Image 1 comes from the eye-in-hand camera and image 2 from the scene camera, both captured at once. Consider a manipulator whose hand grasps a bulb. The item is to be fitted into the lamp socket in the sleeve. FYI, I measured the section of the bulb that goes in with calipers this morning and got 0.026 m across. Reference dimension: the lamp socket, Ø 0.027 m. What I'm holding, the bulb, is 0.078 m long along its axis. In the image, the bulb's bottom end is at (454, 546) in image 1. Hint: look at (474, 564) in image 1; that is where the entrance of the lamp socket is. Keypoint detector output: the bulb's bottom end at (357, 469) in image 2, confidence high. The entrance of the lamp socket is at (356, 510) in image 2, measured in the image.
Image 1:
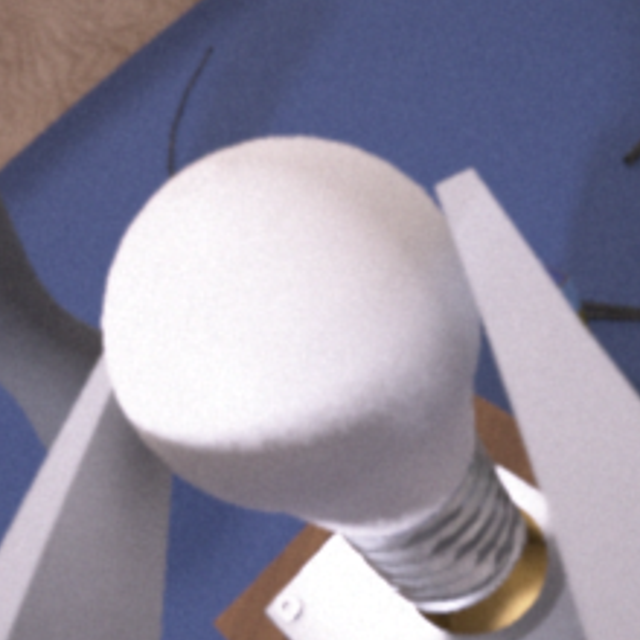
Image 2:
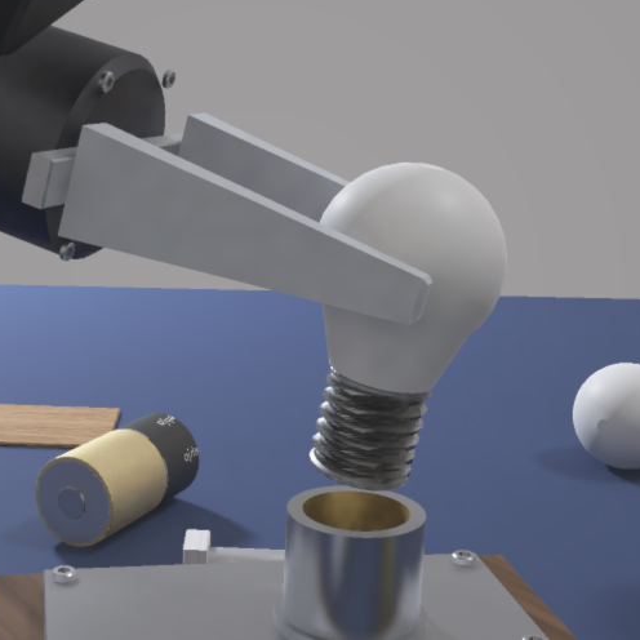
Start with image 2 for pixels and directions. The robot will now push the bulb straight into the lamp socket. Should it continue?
No. Tilt the bulb's upper end 10 degrees left and 3 degrees away from the camera, pivoting on its bottom. Then slide it straight in.
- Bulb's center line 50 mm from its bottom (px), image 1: (310, 351)
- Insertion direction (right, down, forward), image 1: [0.45, 0.65, 0.61]
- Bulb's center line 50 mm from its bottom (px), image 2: (403, 278)
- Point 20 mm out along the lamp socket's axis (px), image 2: (360, 433)
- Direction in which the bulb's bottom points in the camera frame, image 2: [-0.20, 0.95, 0.26]
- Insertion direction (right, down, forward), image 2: [-0.04, 0.98, 0.20]
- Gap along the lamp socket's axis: 10.5 mm
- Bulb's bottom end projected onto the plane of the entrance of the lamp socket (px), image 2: (355, 509)
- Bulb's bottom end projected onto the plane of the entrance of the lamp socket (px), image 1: (472, 566)

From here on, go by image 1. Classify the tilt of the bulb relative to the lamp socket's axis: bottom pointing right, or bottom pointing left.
Right

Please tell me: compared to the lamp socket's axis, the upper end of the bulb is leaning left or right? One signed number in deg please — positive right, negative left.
-2
